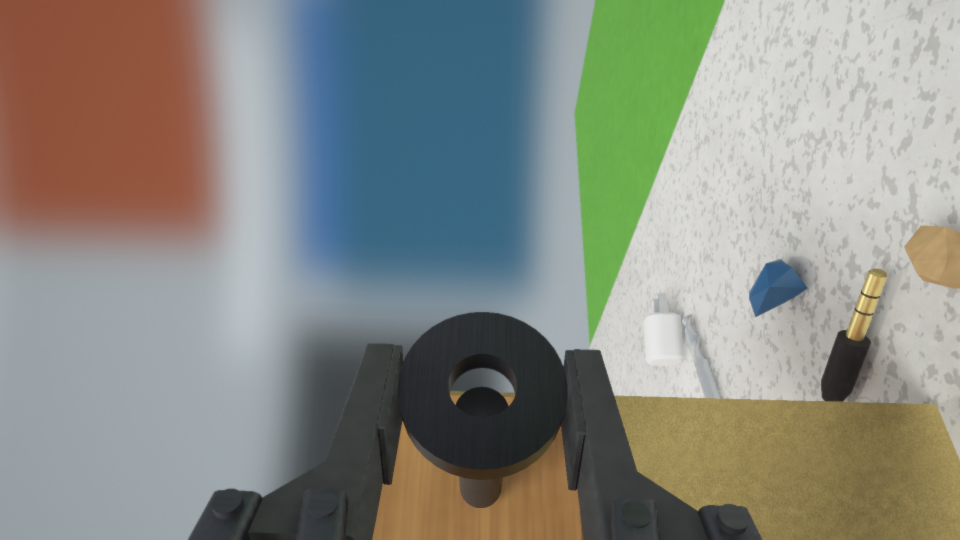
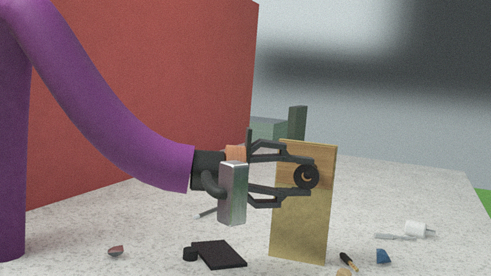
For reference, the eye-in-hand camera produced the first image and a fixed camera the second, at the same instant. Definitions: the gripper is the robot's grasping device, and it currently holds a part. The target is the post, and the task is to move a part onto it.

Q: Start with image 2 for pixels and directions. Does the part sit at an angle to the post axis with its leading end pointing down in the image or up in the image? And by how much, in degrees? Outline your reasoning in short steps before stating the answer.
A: Leading end at [306, 176]
10 mm back along its center line: [305, 177]
If it were straight, that would be at [305, 177]
The difference has a component of 0.0 px up in the image
At about 0.74 px/mm, that's 0.0 / 0.74 = 0.0 mm
Its back end leans asin(0.0 / 10) = 0° that way
So: 0 deg
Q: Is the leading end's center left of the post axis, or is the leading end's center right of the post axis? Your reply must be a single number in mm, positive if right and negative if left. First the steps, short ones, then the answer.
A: Leading end at [306, 176], post at [307, 174]
Gap along the axis ≈ 8.2 mm
Pushed straight on, it lands at [307, 174]
Its miss has a component of 0.0 px left
Scale that way ≈ 0.73 px/mm
Offset = 0.0 / 0.73 = 0.0 mm
So: 0.0
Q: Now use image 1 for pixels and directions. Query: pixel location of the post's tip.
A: [481, 412]
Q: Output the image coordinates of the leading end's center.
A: [482, 397]
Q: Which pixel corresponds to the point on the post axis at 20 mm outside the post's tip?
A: [482, 373]
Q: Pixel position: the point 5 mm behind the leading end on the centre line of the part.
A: [482, 388]
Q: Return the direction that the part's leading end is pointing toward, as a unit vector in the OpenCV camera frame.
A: [0.00, 0.58, 0.82]
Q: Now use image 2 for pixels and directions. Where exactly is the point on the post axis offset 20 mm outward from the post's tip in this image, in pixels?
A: [305, 177]
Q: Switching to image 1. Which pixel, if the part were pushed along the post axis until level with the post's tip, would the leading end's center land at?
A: [482, 412]
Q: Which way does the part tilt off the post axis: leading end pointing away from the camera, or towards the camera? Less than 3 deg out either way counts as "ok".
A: ok
